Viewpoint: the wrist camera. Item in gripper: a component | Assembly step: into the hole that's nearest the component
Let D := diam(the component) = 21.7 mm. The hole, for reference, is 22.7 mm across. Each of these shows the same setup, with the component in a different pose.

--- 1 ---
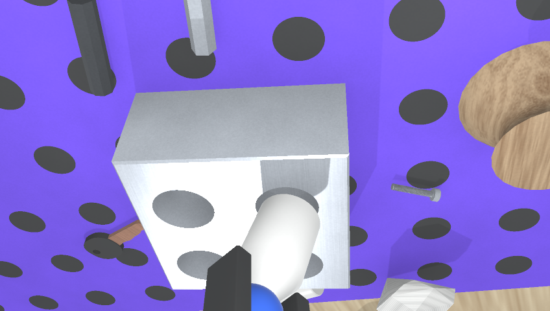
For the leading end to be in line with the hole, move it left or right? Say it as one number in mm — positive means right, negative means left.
-1.1
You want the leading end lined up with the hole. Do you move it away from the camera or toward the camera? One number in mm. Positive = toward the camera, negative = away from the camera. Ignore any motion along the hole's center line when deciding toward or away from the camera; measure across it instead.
-2.6
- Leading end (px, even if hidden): [289, 218]

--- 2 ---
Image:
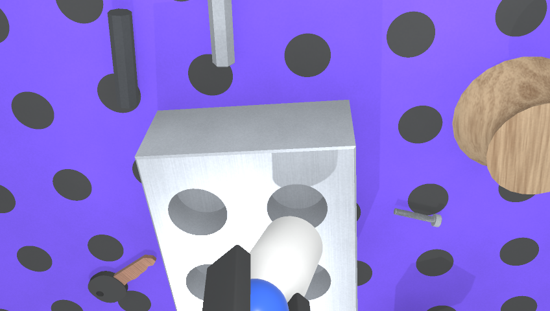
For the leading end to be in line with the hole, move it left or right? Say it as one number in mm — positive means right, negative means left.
+1.2
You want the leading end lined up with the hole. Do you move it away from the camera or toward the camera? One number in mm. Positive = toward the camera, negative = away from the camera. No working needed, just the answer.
+3.3
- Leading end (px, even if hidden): [292, 244]
